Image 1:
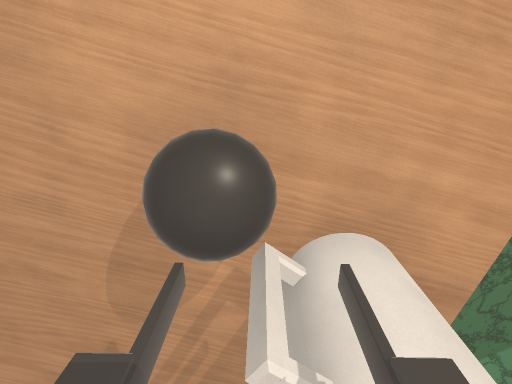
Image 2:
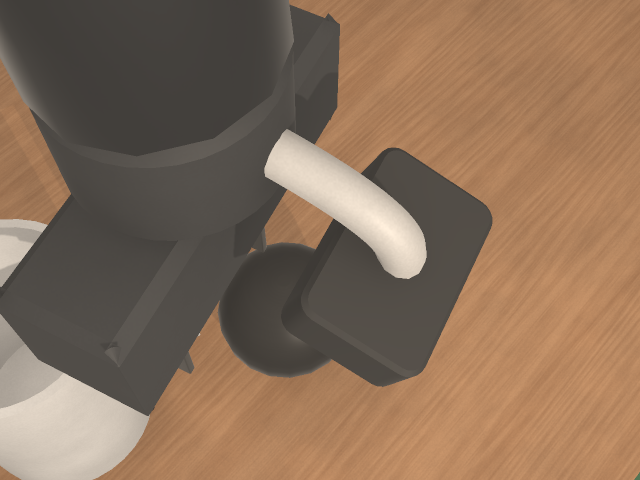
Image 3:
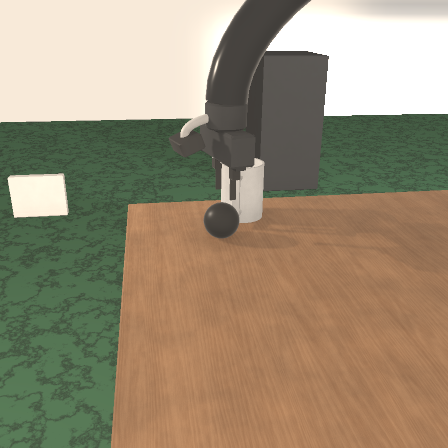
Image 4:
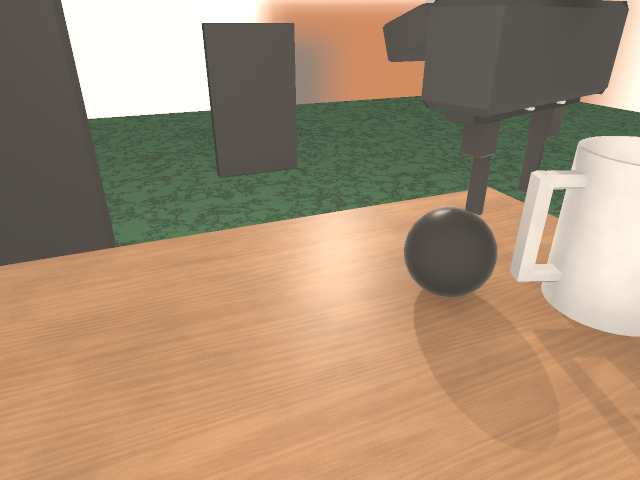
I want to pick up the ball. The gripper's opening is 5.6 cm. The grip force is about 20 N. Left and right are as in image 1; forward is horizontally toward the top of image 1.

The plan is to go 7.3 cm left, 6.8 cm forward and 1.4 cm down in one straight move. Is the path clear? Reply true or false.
true
